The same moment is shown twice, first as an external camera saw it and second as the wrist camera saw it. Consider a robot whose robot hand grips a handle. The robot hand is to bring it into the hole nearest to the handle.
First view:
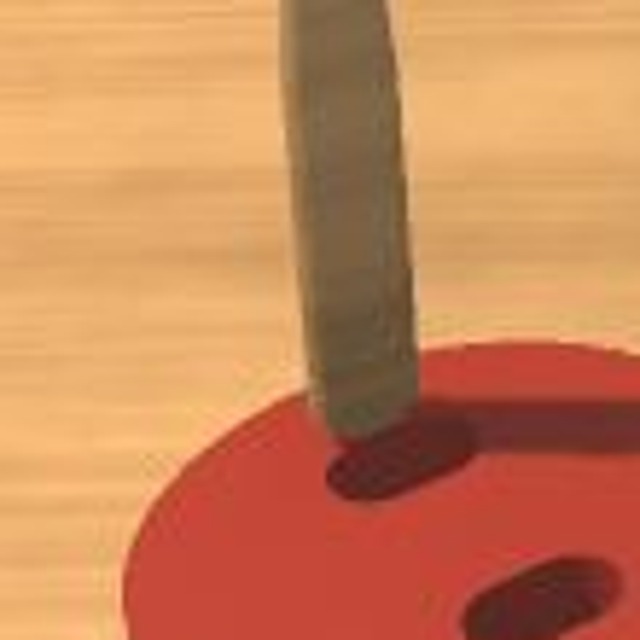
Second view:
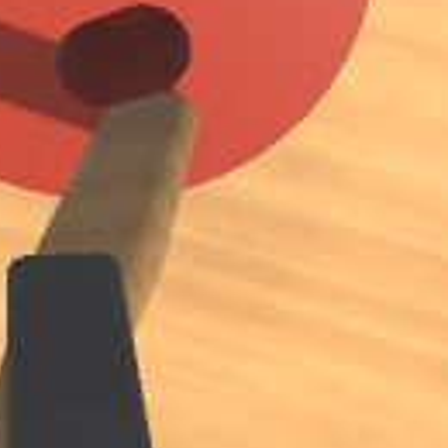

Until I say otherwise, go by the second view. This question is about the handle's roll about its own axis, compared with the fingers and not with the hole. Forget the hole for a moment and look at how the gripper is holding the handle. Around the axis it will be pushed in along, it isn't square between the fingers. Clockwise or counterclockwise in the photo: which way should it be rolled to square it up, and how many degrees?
clockwise, 15 degrees
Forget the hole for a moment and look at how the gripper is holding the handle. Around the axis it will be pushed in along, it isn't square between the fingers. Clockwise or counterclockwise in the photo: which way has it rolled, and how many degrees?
counterclockwise, 15 degrees
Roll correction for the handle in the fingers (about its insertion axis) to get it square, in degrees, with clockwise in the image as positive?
15°
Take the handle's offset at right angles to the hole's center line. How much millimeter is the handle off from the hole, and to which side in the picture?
5.2 mm to the right
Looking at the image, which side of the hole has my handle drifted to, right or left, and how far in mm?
Right, 5.2 mm
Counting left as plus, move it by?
5.2 mm
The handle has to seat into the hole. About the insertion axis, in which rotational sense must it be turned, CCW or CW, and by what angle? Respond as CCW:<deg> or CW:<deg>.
CCW:6
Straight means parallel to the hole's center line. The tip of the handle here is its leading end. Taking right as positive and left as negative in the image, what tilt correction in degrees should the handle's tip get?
-5°
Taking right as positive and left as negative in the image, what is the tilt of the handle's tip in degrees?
5°
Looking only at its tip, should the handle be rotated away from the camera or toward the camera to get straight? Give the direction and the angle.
Toward the camera, 9°
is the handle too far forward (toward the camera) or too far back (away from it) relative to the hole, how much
too far back, 9.1 mm
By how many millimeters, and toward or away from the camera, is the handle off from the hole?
9.1 mm away from the camera.
